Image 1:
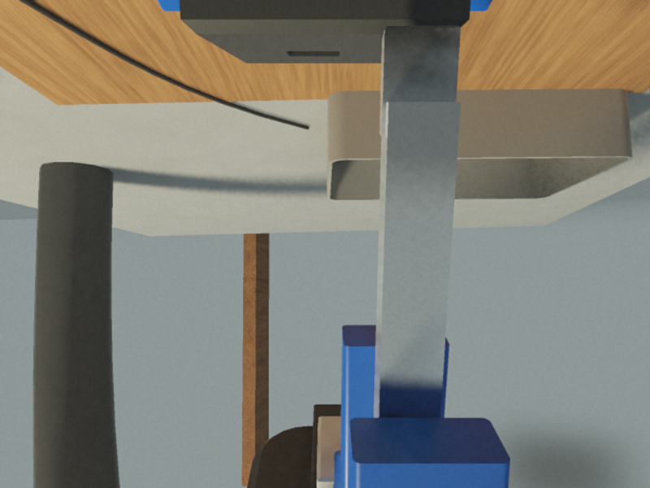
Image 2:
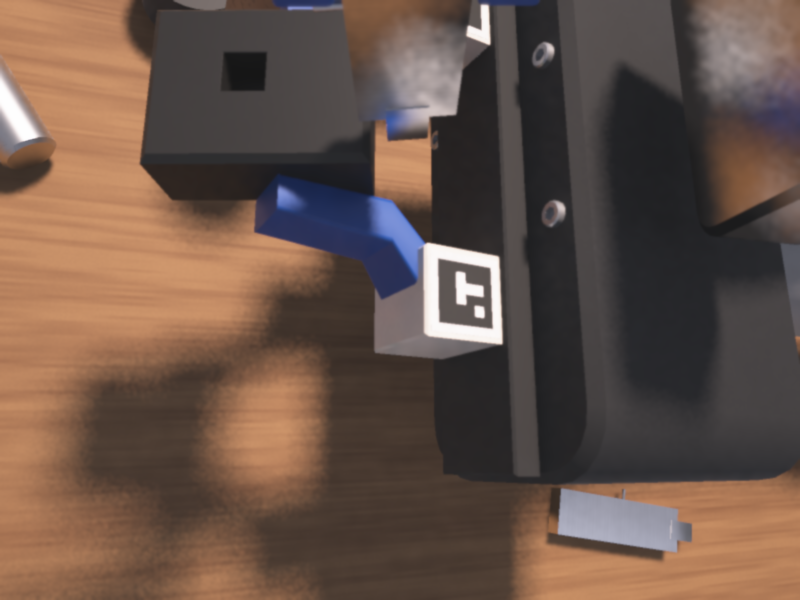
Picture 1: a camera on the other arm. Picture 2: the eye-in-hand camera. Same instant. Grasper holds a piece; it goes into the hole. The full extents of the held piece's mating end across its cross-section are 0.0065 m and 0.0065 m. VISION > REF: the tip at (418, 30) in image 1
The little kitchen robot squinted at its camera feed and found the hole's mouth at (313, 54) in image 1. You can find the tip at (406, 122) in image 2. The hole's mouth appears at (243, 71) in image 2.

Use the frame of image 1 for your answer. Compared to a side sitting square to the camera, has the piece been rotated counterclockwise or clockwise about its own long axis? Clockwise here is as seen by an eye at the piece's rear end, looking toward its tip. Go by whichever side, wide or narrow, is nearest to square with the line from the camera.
clockwise
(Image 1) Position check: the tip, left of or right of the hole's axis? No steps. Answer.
right
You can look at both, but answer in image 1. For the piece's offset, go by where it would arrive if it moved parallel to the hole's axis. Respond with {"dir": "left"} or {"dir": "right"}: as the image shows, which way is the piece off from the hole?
{"dir": "right"}
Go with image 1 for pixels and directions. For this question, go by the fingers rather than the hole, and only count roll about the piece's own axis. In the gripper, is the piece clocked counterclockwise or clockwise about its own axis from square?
counterclockwise
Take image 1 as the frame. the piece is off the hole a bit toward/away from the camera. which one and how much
toward, 27 mm
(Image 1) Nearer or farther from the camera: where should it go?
farther
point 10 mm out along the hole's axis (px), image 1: (314, 126)
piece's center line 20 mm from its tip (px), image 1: (409, 241)
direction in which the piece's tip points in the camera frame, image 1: [0.00, -0.97, -0.26]
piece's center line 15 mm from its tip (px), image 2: (405, 66)
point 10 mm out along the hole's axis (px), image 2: (226, 31)
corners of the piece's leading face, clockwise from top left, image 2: (384, 106), (424, 103), (427, 139), (387, 142)
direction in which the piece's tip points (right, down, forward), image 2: [0.01, 0.25, 0.97]
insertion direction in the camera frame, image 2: [0.01, 0.25, 0.97]
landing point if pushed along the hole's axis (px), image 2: (406, 125)
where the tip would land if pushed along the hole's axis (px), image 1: (419, 23)
